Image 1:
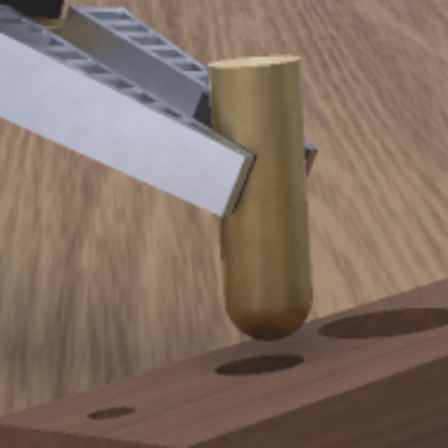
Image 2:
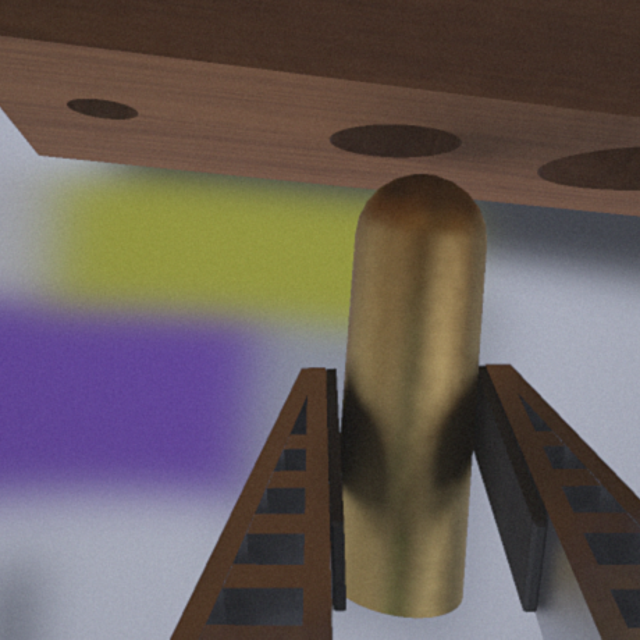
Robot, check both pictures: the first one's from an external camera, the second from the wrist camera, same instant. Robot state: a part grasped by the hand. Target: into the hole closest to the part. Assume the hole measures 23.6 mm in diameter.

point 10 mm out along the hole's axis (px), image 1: x=254, y=327
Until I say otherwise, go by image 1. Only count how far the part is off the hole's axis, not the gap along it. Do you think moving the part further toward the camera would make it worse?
No
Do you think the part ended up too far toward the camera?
No
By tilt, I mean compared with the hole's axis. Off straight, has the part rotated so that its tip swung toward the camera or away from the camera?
Away from the camera
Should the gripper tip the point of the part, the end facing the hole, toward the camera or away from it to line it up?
Toward the camera
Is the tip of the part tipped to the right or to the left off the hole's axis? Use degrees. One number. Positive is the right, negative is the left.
-4
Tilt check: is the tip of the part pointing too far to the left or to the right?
left
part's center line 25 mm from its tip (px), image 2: x=414, y=313
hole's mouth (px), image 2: x=394, y=142
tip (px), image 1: x=270, y=339
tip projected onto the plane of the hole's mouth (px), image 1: x=273, y=359
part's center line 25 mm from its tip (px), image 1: x=264, y=245
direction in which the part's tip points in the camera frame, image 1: [0.08, 0.96, 0.26]
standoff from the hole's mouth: 5.6 mm
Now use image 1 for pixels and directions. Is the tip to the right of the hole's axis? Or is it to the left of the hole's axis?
right
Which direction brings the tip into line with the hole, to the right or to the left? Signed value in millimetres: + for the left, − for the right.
+3.8
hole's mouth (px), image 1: x=259, y=364
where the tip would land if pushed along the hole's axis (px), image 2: x=425, y=145
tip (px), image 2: x=424, y=175
